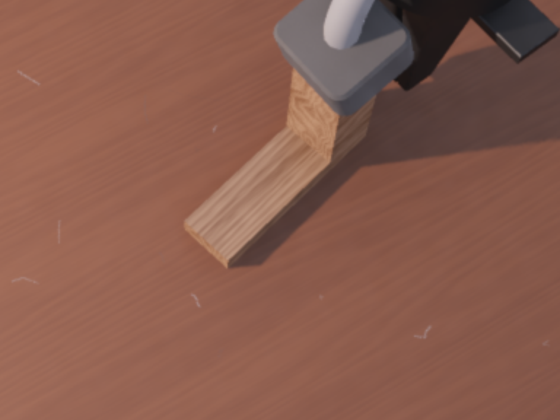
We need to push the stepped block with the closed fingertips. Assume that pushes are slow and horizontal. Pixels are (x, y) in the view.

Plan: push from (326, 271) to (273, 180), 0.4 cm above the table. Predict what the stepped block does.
It slides, and turns clockwise by about 35° (seen from above).
